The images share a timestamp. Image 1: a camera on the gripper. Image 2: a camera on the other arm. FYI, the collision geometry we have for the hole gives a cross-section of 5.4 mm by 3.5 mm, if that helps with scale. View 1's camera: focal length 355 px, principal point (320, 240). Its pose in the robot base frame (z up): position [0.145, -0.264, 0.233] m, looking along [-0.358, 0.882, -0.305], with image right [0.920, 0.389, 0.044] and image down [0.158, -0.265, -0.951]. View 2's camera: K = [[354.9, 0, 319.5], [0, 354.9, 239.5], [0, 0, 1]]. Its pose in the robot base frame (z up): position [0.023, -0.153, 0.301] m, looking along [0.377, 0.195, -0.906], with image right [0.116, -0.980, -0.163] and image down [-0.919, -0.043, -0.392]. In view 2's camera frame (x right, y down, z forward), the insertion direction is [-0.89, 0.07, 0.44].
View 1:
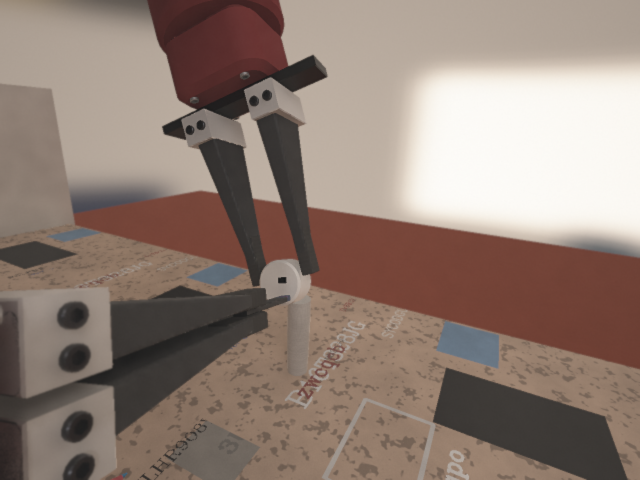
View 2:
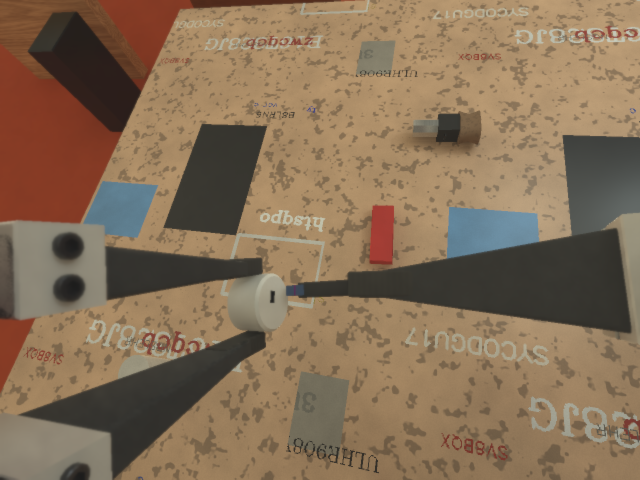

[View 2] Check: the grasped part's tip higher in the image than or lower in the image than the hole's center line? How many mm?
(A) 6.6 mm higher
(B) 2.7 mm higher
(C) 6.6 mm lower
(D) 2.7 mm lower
B
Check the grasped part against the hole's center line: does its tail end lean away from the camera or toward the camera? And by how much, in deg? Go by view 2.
0°
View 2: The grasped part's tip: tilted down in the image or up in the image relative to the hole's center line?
down
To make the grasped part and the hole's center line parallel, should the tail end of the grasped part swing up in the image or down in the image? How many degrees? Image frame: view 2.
down, 2°
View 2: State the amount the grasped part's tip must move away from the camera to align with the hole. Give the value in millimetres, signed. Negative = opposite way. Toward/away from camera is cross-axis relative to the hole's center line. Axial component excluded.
-9.7
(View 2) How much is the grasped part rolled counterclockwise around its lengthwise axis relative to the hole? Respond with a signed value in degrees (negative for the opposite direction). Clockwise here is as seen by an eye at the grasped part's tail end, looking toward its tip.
0
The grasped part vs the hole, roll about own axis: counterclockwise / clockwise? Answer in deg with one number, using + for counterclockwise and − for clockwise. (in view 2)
0
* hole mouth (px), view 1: (282, 280)
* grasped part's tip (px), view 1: (286, 297)
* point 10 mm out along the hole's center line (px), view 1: (273, 282)
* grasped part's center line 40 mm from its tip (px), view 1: (249, 310)
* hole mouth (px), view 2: (272, 296)
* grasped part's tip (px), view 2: (287, 290)
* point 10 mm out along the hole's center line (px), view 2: (291, 296)
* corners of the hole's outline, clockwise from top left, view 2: (270, 290), (274, 290), (274, 302), (270, 302)
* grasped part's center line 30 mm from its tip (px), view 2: (346, 287)
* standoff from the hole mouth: 2.0 mm
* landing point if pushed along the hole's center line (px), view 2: (284, 290)
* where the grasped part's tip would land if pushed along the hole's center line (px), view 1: (288, 297)
